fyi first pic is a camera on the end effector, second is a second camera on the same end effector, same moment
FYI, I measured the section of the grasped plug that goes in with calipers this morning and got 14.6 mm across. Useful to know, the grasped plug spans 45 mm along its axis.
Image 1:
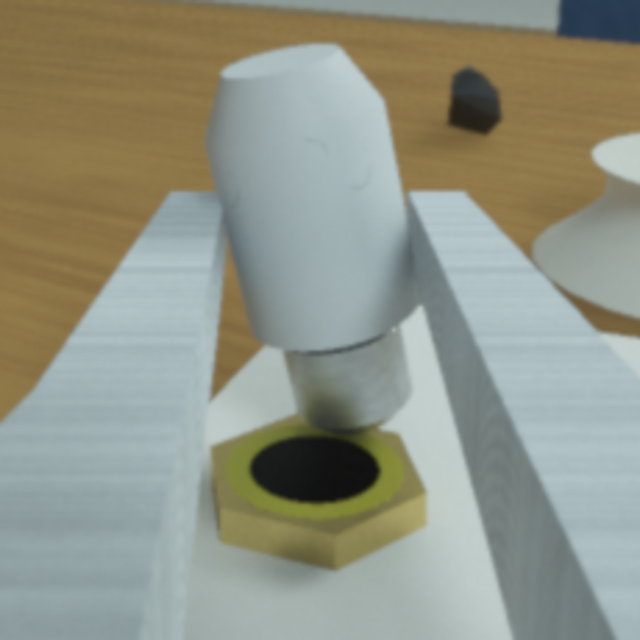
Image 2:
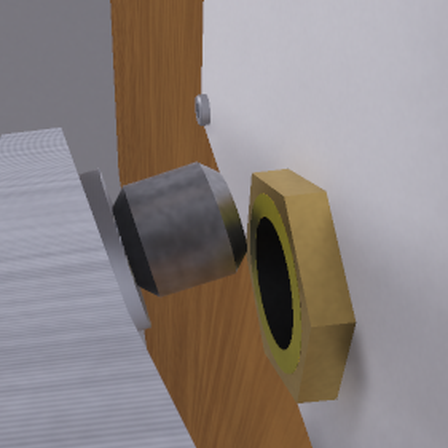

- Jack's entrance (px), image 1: (314, 468)
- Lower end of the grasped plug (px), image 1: (357, 412)
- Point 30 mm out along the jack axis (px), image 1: (317, 222)
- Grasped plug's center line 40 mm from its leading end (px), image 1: (289, 102)
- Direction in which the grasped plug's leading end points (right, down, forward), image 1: [0.21, 0.94, 0.27]
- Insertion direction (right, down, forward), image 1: [0.00, 0.96, 0.27]
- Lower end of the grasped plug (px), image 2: (232, 211)
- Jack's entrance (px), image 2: (273, 282)
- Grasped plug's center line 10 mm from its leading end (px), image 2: (155, 236)
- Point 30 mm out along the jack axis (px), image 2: (14, 311)
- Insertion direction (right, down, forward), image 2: [0.99, -0.12, -0.04]
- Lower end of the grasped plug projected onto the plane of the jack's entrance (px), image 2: (251, 209)
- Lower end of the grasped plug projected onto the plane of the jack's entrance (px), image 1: (357, 429)
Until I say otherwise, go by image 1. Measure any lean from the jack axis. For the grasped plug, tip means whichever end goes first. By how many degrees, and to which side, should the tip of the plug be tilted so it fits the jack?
12° to the left
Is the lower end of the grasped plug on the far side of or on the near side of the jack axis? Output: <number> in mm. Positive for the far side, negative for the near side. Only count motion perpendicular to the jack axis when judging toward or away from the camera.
+9
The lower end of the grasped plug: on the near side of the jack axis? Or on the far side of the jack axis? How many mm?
Far side, 9 mm
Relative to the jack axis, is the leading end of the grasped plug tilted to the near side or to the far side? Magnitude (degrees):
Far side, 1°
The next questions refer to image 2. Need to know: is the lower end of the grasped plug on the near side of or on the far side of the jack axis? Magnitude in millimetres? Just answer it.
Far side, 6 mm
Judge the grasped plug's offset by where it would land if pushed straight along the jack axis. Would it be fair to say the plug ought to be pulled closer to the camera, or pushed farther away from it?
pulled
